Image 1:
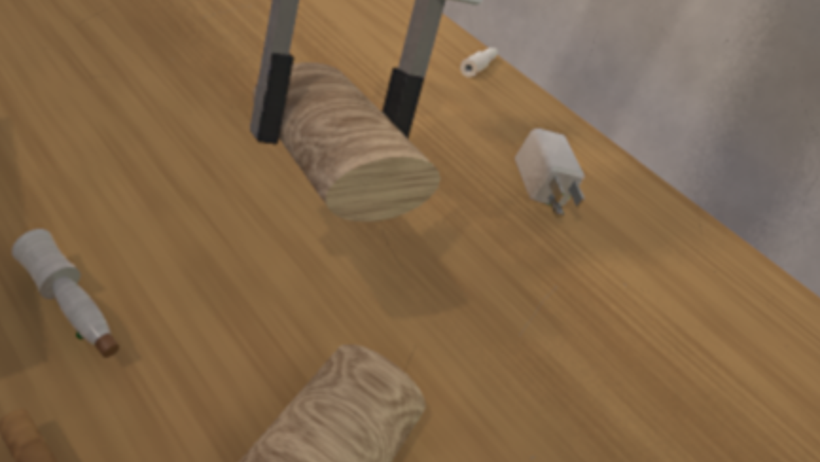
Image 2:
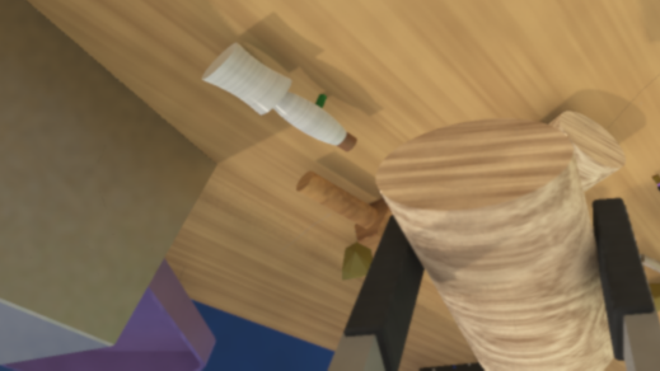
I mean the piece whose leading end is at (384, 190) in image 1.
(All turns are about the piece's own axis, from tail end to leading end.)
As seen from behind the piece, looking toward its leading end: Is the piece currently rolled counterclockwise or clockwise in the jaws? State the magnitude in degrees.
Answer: Clockwise, 8 degrees
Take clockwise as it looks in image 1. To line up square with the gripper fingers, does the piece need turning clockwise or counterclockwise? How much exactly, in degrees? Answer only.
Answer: Clockwise, 8 degrees
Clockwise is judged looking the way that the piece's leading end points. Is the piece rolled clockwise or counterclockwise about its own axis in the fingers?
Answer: Clockwise
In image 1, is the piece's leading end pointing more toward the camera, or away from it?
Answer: Toward
